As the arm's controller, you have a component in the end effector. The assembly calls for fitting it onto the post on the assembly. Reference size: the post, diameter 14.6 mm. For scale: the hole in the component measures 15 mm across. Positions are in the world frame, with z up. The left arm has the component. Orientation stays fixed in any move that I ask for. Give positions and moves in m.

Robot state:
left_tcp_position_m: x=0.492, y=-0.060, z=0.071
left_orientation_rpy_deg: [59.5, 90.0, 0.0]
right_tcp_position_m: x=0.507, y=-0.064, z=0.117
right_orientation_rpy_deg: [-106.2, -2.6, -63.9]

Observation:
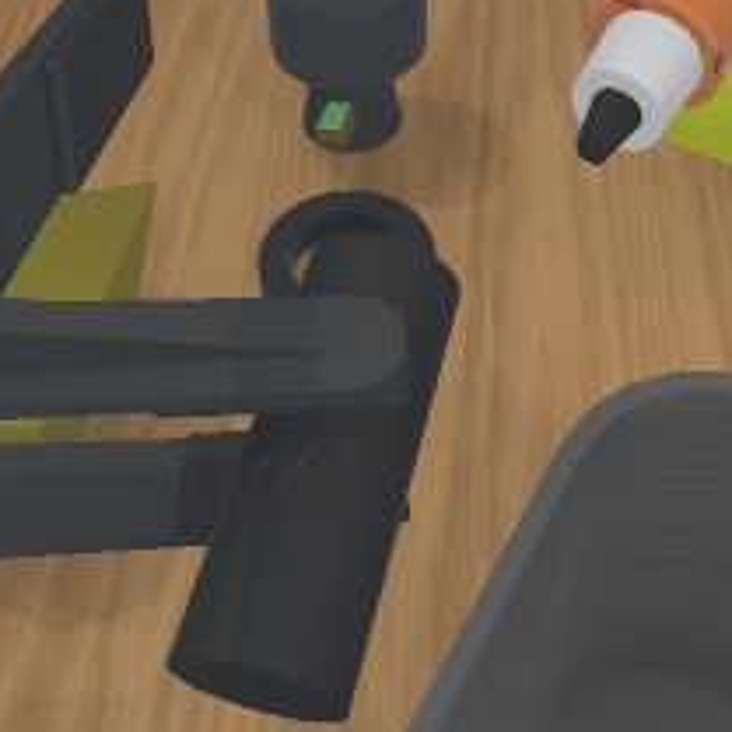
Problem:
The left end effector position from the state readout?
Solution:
x=0.492, y=-0.060, z=0.071

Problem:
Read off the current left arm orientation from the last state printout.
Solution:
[59.5, 90.0, 0.0]
